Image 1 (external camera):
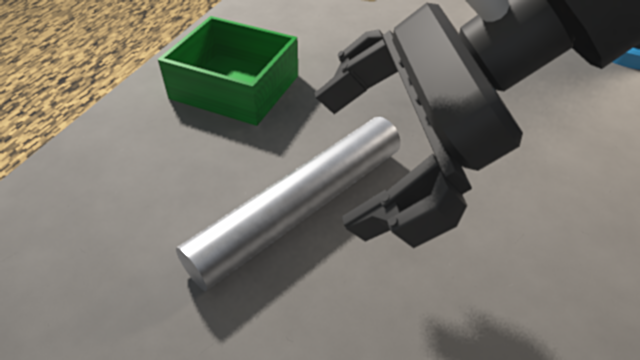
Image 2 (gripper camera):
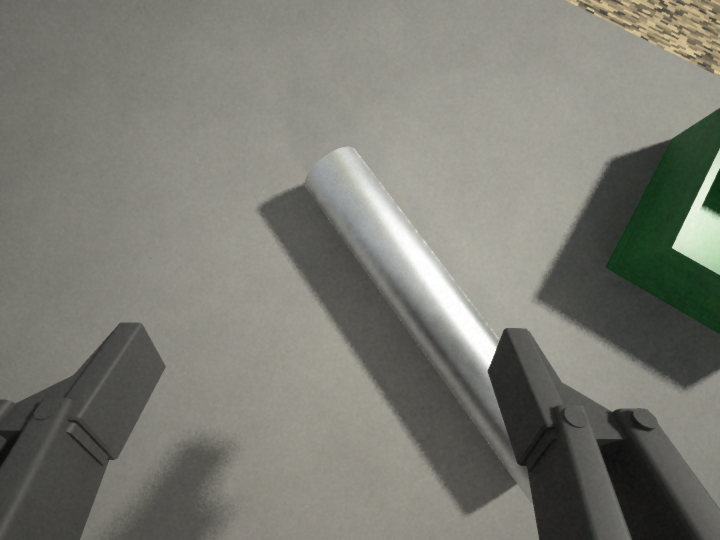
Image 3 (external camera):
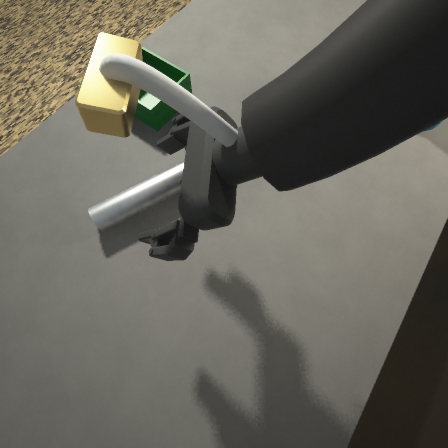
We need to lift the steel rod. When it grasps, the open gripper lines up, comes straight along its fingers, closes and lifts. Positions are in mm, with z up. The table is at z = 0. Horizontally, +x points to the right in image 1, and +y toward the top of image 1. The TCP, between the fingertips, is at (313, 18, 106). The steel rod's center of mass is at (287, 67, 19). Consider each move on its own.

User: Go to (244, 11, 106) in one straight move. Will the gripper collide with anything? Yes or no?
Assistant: No

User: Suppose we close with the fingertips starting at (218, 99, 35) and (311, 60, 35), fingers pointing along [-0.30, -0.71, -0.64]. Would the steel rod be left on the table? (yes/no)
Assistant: yes

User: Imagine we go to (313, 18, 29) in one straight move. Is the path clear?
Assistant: No

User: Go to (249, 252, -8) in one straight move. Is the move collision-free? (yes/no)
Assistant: no
